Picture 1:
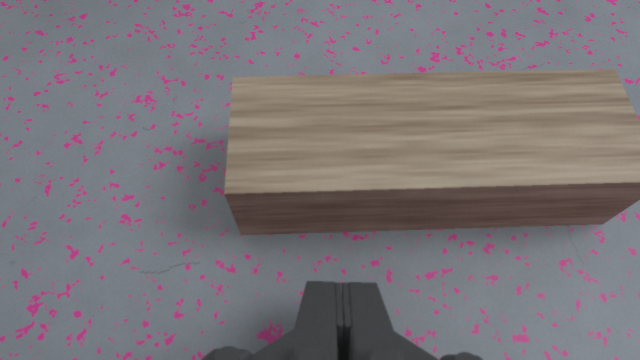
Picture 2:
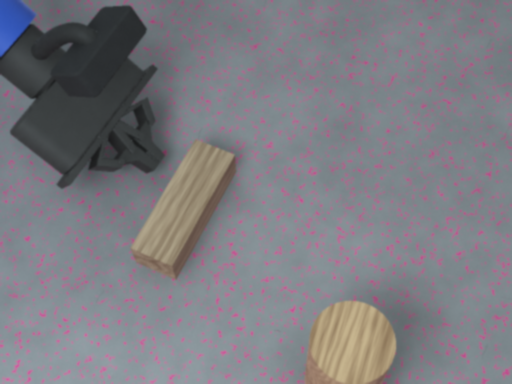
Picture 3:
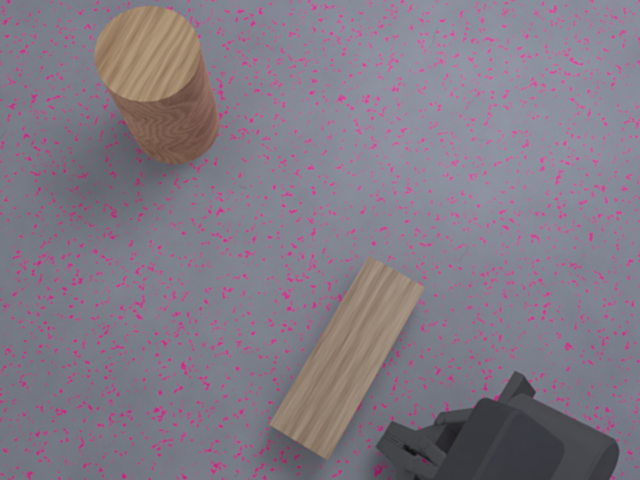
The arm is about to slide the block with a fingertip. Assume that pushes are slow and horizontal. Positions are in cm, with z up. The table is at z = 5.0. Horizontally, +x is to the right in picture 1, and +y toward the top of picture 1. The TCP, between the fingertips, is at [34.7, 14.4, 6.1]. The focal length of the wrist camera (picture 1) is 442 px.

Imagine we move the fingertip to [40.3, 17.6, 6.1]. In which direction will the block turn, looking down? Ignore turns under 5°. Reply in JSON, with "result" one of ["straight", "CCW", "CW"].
{"result": "CCW"}

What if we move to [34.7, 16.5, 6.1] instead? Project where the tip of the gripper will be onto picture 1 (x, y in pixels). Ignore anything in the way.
[338, 228]
